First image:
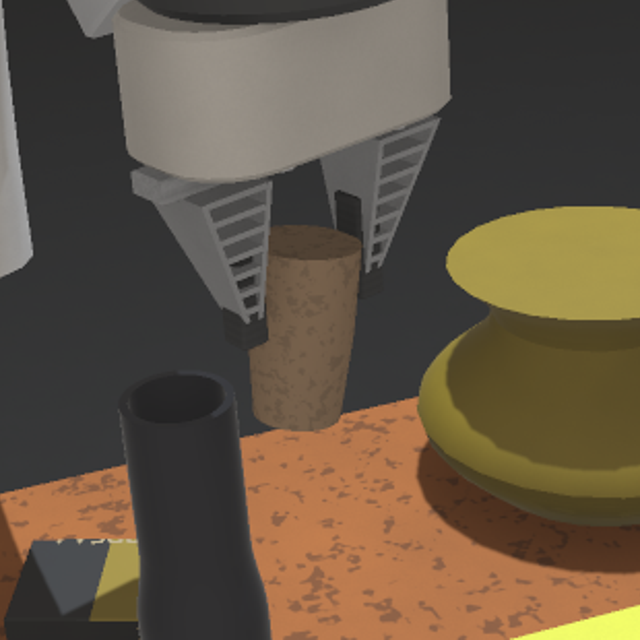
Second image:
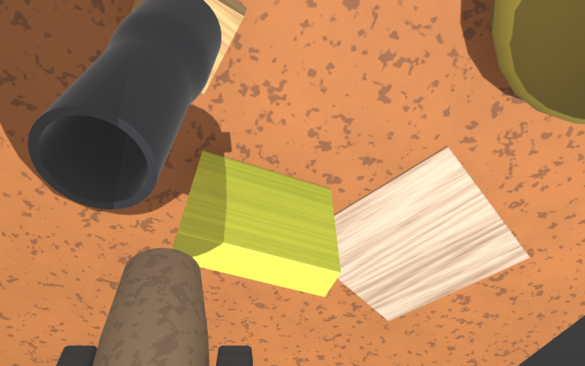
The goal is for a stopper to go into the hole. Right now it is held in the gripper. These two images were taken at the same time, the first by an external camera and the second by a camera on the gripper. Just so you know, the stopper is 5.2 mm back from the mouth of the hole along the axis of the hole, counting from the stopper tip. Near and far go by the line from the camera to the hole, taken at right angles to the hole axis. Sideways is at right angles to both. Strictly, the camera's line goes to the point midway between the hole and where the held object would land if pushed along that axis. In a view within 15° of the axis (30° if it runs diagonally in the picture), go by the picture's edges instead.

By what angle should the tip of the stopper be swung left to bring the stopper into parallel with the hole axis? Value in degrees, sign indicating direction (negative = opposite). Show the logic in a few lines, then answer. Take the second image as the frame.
Tip at [162, 273]
20 mm back along its center line: [156, 333]
If it were straight, that would be at [144, 334]
The difference has a component of 10.8 px right
At about 3.91 px/mm, that's 10.8 / 3.91 = 2.8 mm
Its tail end leans asin(2.8 / 20) = 8° that way, so its tip points left
Answer: -8

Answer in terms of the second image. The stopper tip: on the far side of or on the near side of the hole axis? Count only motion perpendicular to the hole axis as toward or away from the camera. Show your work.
The second image: tip at [162, 273], hole at [94, 162]
The first image: tip at [296, 413], hole at [176, 398]
Let g be the gap along the axis, d the offset away from the second image's camera, and s the offset to the right in the second image
s ≈ 28.2 mm
In the second image it looks 18.8 mm out along the axis: 0.67 g + 0.73 d - 0.13 s = 18.8
In the first image it looks -7.2 mm out along the axis: 0.88 g - 0.48 d + 0.03 s = -7.2
Solving: g = 5.1 mm, d = 26.1 mm
Answer: Far side
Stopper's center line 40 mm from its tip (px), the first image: [303, 262]
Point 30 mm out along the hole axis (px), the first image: [163, 297]
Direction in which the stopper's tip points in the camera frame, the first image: [-0.01, 0.97, 0.24]
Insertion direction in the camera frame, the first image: [0.13, 0.94, 0.32]
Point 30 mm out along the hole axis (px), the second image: [37, 248]
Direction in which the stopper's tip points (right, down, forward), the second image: [-0.16, -0.60, 0.78]
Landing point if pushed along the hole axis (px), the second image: [167, 260]
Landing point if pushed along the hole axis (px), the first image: [298, 431]

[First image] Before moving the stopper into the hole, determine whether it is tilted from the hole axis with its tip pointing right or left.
Left

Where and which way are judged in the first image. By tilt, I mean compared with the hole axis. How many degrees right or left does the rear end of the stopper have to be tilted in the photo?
8° left.
